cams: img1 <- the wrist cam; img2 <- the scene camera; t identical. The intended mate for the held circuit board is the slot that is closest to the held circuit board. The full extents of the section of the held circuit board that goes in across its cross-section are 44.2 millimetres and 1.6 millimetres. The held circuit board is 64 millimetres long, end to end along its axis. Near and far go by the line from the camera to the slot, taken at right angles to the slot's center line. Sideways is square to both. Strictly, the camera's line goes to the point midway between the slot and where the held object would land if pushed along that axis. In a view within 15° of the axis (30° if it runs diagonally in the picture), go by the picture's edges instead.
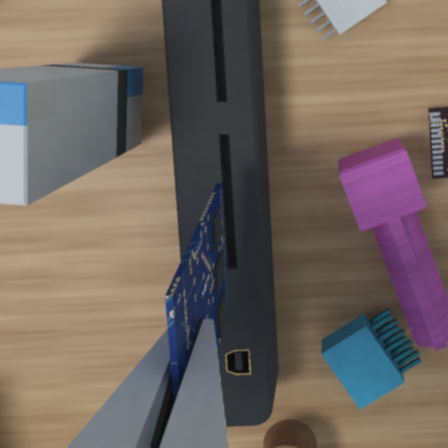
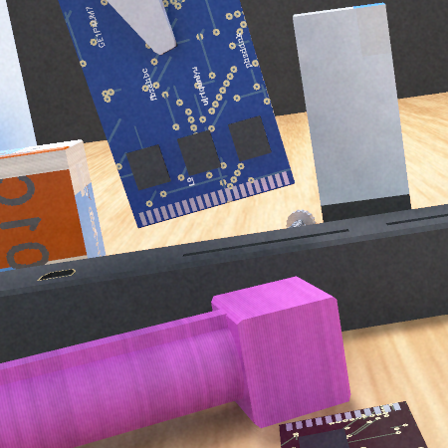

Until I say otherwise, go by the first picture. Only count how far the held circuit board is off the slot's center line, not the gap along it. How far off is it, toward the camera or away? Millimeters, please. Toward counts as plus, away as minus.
-10.0 mm

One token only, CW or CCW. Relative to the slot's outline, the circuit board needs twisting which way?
CCW

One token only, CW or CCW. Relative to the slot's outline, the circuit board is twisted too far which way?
CW

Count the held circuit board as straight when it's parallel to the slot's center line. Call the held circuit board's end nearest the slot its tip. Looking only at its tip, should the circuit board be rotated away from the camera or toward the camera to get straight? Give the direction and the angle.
Away from the camera, 6°

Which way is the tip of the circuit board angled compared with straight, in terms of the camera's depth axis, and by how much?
Toward the camera, 6°

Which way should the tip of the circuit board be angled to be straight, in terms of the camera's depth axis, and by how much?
Away from the camera, 6°

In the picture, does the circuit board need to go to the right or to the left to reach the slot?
It needs to go to the left.

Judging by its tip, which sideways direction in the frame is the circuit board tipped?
Left

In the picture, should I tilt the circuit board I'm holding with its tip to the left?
No

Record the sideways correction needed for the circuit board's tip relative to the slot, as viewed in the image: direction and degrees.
Right, 5°
